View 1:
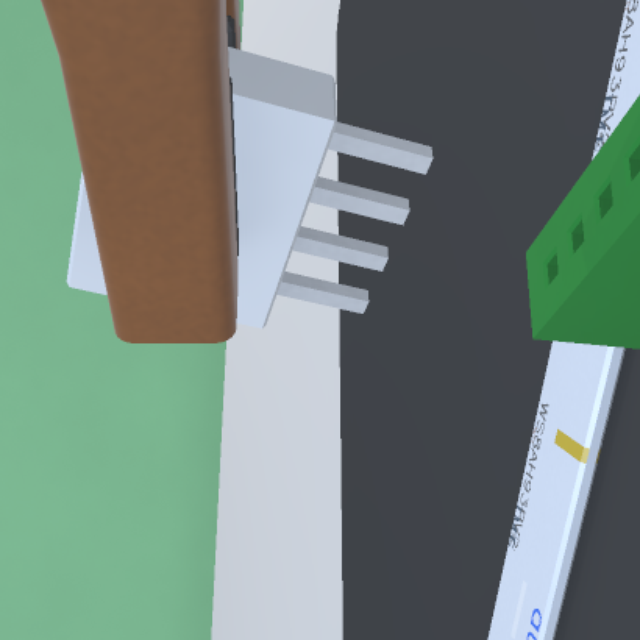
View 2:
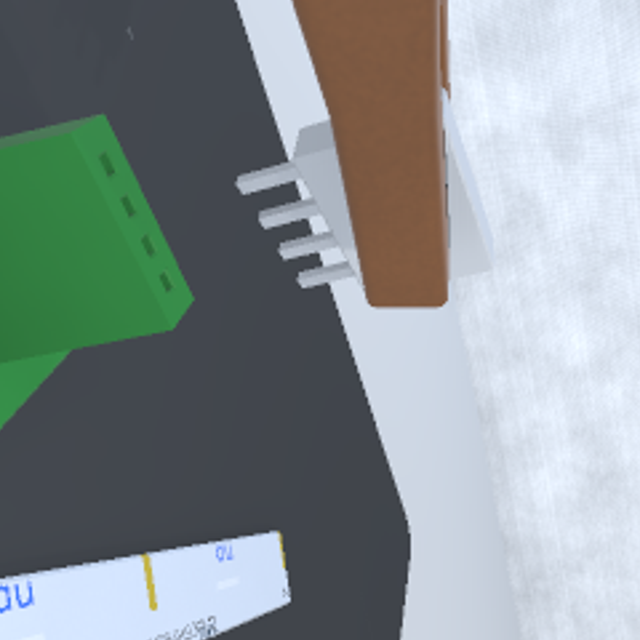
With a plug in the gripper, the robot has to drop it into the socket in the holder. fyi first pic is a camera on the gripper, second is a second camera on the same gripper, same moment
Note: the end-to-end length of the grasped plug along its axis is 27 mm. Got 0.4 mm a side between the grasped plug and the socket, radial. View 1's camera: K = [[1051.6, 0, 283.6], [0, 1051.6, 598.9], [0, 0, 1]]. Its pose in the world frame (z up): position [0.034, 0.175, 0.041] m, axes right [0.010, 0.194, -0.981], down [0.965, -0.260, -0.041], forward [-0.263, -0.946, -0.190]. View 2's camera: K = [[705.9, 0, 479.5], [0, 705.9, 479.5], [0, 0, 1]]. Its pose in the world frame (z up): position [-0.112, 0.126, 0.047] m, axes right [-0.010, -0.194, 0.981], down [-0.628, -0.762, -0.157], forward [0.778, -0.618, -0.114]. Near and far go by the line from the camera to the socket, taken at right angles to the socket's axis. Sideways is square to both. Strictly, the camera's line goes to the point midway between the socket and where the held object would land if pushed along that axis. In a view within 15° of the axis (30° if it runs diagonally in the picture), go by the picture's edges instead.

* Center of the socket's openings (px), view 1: (588, 218)
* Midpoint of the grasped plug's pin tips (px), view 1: (395, 236)
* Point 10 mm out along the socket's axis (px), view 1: (478, 205)
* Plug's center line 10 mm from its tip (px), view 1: (284, 209)
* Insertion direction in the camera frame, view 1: [0.98, 0.04, 0.19]
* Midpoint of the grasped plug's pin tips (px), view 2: (272, 236)
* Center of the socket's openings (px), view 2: (139, 226)
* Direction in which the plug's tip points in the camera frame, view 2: [-0.96, 0.15, 0.23]
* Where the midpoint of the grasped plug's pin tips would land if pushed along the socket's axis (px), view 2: (158, 259)
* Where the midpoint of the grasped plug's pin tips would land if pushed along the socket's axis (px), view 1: (565, 255)
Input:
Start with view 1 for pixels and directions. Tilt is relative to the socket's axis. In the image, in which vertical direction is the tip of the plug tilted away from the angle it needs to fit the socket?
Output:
Down
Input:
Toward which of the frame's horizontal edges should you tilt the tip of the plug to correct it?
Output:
Toward the top edge
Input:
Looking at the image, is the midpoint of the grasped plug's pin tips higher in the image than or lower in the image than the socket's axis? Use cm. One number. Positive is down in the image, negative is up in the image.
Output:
0.3
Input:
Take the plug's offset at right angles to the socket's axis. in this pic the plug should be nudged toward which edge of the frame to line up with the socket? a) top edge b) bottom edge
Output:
a
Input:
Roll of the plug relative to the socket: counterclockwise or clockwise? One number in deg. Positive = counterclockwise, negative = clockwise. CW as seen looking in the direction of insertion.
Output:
17
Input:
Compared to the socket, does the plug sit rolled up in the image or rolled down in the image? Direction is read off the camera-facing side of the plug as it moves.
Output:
Up
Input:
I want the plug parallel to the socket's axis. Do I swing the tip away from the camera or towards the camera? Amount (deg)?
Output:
0°
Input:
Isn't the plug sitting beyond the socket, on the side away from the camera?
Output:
Yes
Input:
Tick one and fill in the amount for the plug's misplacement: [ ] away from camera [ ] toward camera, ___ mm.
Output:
Away from camera, 3 mm
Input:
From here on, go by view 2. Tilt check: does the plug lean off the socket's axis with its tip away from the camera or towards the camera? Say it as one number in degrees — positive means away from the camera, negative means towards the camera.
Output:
6
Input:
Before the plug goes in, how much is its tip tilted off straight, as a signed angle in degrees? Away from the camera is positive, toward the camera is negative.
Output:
+6°
